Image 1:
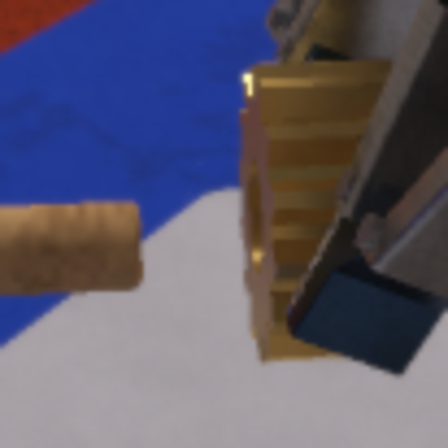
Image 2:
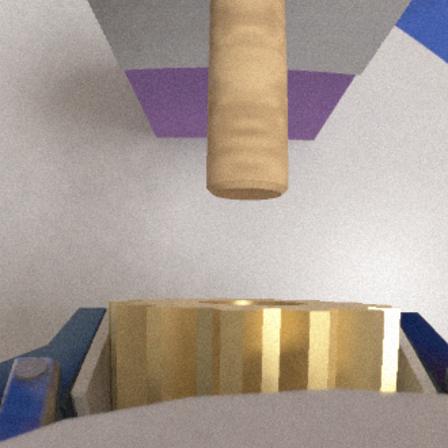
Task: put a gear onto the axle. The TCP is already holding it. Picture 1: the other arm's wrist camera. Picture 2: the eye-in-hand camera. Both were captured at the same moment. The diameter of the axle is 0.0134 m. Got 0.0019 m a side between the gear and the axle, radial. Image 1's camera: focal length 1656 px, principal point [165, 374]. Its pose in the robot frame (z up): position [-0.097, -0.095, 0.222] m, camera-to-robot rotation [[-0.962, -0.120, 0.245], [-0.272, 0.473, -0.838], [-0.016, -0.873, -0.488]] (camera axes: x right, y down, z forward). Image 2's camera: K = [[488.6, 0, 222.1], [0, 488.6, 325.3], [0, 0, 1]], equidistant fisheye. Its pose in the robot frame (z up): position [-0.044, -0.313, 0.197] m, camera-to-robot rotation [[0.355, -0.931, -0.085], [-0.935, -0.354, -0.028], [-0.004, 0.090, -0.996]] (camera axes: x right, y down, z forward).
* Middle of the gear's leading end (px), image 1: [255, 215]
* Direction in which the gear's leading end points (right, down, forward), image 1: [-1.00, 0.05, -0.06]
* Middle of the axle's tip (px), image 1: [140, 245]
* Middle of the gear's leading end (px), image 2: [254, 302]
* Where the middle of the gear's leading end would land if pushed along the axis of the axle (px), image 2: [255, 190]
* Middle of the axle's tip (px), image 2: [247, 194]
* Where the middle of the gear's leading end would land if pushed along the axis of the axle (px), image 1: [139, 221]
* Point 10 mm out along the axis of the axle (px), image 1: [206, 242]
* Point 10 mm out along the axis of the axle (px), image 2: [246, 255]
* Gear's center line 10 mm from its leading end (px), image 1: [321, 212]

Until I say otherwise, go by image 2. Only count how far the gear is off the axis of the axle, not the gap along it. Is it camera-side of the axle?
Yes.
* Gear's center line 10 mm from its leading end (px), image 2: [252, 366]

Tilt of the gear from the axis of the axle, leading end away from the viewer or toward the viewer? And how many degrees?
0 degrees
